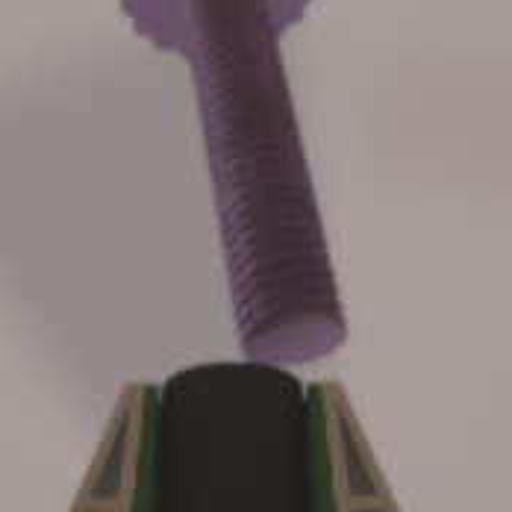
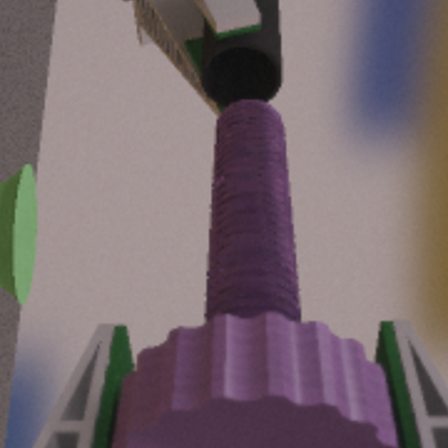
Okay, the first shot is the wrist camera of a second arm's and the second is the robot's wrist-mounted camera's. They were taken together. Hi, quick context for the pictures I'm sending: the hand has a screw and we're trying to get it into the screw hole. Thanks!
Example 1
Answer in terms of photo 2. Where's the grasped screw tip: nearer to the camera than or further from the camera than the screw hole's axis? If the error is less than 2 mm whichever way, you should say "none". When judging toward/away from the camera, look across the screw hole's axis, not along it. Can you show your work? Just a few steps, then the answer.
Photo 2: tip at [249, 127], screw hole at [241, 78]
Photo 1: tip at [295, 345], screw hole at [233, 387]
Let g be the gap along the axis, d the offset away from photo 2's camera, and s the offset to the right in photo 2
s ≈ 2.5 mm
In photo 2 it looks 13.8 mm out along the axis: 0.6 g + 0.8 d - 0.01 s = 13.8
In photo 1 it looks 7.1 mm out along the axis: 0.94 g + 0.01 d - 0.35 s = 7.1
Solving: g = 8.4 mm, d = 11.0 mm
So: further
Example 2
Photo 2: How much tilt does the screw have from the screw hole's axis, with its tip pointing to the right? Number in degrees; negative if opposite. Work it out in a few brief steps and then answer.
Tip at [249, 127]
50 mm back along its center line: [251, 245]
If it were straight, that would be at [249, 266]
The difference has a component of 1.7 px to the right
At about 4.3 px/mm, that's 1.7 / 4.3 = 0.4 mm
Its tail end leans asin(0.4 / 50) = 0° that way
So: 0
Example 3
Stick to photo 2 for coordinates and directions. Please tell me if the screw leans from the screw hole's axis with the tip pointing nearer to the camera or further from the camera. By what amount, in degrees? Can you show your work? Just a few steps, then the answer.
Tip at [249, 127]
50 mm back along its center line: [251, 245]
If it were straight, that would be at [249, 266]
The difference has a component of 19.1 px nearer to the camera
At about 2.7 px/mm, that's 19.1 / 2.7 = 7.1 mm
Its tail end leans asin(7.1 / 50) = 8° that way, so its tip points further from the camera
So: further, 8°
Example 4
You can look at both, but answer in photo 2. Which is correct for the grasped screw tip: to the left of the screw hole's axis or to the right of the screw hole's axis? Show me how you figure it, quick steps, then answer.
Tip at [249, 127], screw hole at [241, 78]
Gap along the axis ≈ 8.5 mm
Pushed straight in, it lands at [249, 108]
Its miss has a component of 8.7 px to the right
Scale that way ≈ 3.47 px/mm
Offset = 8.7 / 3.47 = 2.5 mm
So: right
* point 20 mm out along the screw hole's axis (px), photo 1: [232, 281]
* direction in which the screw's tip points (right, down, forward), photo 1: [0.15, 0.84, -0.53]
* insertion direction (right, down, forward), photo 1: [0.00, 0.85, -0.52]
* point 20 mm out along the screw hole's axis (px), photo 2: [240, 124]
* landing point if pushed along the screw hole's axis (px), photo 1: [297, 392]
